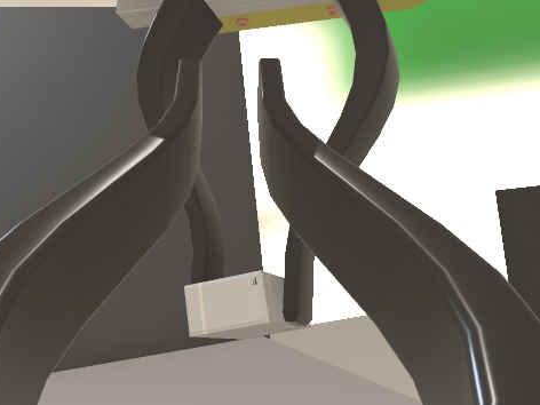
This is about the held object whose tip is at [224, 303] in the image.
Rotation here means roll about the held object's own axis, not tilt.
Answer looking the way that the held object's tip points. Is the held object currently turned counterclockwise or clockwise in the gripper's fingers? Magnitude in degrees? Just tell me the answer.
11.0° clockwise

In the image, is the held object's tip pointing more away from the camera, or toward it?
Toward

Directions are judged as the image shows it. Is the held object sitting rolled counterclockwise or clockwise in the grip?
Counterclockwise

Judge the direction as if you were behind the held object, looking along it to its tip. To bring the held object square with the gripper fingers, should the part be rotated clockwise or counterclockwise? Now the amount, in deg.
11.0° counterclockwise

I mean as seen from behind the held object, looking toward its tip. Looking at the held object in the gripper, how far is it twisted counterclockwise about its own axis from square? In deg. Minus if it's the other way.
-11.0
